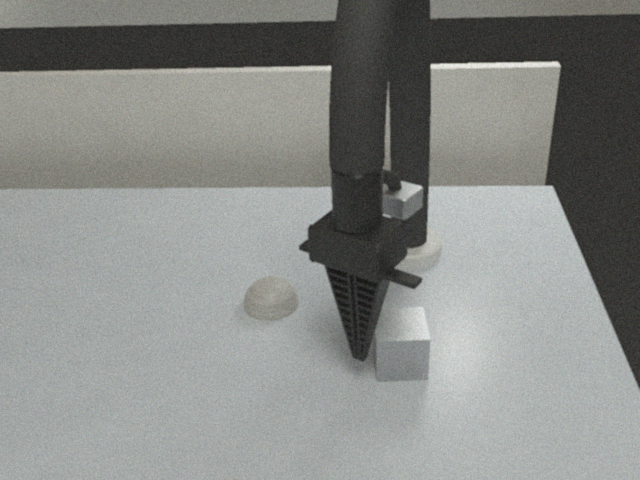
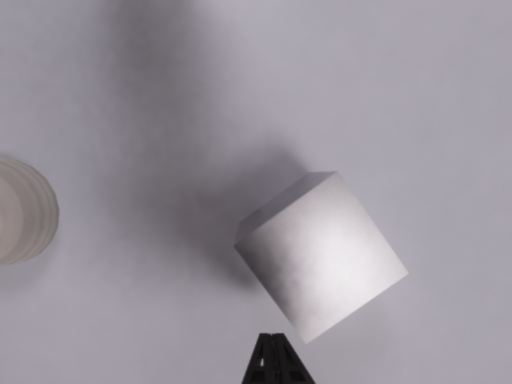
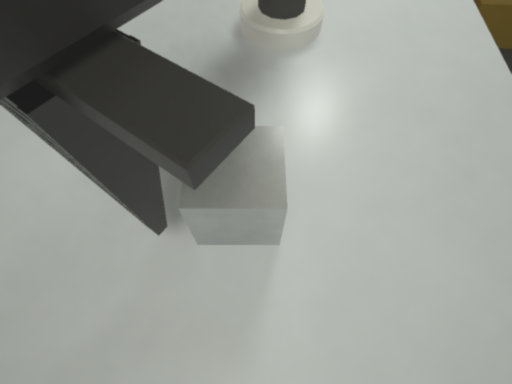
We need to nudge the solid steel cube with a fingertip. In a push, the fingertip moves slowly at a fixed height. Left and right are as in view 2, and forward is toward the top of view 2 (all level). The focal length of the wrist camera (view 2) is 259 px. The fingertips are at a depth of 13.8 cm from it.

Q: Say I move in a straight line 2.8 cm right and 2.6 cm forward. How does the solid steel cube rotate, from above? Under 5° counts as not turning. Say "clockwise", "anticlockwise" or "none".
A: anticlockwise
